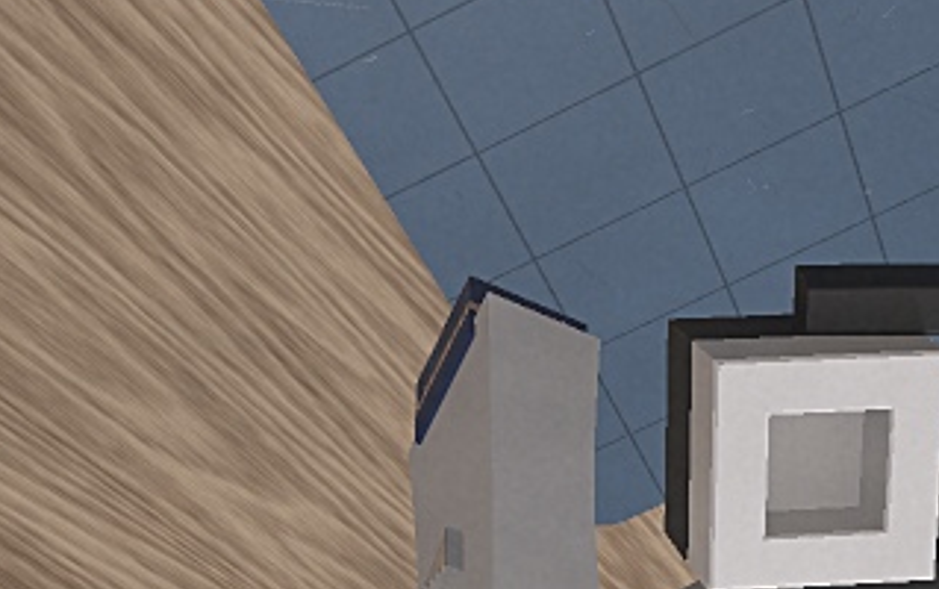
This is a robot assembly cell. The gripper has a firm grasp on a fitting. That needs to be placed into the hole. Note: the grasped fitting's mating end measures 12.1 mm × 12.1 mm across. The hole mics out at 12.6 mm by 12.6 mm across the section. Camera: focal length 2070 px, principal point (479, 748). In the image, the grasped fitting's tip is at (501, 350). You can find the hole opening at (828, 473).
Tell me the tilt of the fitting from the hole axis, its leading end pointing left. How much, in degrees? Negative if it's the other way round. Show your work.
Leading end at (501, 350)
30 mm back along its center line: (504, 517)
If it were straight, that would be at (550, 422)
The difference has a component of 43.2 px left
At about 11.94 px/mm, that's 43.2 / 11.94 = 3.6 mm
Its back end leans asin(3.6 / 30) = 7° that way, so its leading end points right
Final answer: -7
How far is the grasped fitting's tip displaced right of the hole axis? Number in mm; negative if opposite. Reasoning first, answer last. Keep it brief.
Leading end at (501, 350), hole at (828, 473)
Gap along the axis ≈ 4.6 mm
Pushed straight in, it lands at (494, 341)
Its miss has a component of 338.3 px left
Scale that way ≈ 9.86 px/mm
Offset = 338.3 / 9.86 = 34.3 mm
Final answer: -34.3
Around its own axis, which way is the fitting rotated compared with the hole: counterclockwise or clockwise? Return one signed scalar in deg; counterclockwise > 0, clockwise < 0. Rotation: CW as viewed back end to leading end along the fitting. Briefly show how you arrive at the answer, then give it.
Across its leading end, its midline runs from (445, 327) to (555, 373)
Matched to the hole, that would run from (440, 350) to (561, 350)
So it's rolled about 25° clockwise
Final answer: -25
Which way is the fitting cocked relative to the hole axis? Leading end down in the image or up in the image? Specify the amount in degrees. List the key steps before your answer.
Leading end at (501, 350)
30 mm back along its center line: (504, 517)
If it were straight, that would be at (550, 422)
The difference has a component of 97.7 px down in the image
At about 11.79 px/mm, that's 97.7 / 11.79 = 8.3 mm
Its back end leans asin(8.3 / 30) = 16° that way, so its leading end points up in the image
Final answer: 16 deg up
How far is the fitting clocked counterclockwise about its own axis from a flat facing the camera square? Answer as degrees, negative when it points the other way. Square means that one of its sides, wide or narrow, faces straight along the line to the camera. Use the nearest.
-26
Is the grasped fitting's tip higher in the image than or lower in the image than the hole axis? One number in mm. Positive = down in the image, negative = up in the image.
-14.3
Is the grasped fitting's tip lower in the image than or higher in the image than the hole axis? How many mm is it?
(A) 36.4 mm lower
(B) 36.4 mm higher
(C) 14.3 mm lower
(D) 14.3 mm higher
D
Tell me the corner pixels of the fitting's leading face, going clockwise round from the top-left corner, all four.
(471, 276), (582, 323), (530, 421), (421, 377)
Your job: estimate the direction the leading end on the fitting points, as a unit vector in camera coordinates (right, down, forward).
[0.00, -0.62, 0.79]
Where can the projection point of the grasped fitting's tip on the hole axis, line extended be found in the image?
(841, 485)
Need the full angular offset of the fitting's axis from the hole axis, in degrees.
18
